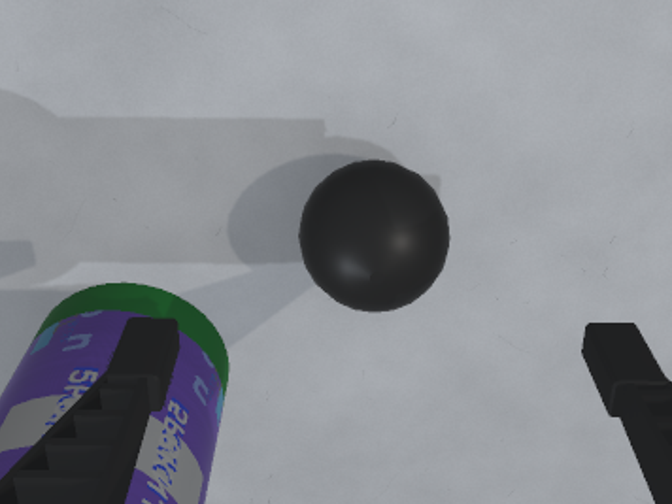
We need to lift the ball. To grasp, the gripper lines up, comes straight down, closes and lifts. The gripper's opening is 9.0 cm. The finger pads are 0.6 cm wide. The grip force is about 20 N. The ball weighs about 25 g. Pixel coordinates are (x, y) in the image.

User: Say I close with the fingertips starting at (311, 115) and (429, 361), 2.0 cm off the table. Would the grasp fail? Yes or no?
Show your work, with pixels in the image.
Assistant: Way in: clear.
The fingers overlap it by 2.3 cm from their tips.
Width at the pads: 4.2 cm
Once gripped, the pads press on it head-on.
Weight: about 25 g
Center of mass: (373, 234), 0.2 cm horizontally from the middle of where it's gripped
The pads can hold that.
Answer: No
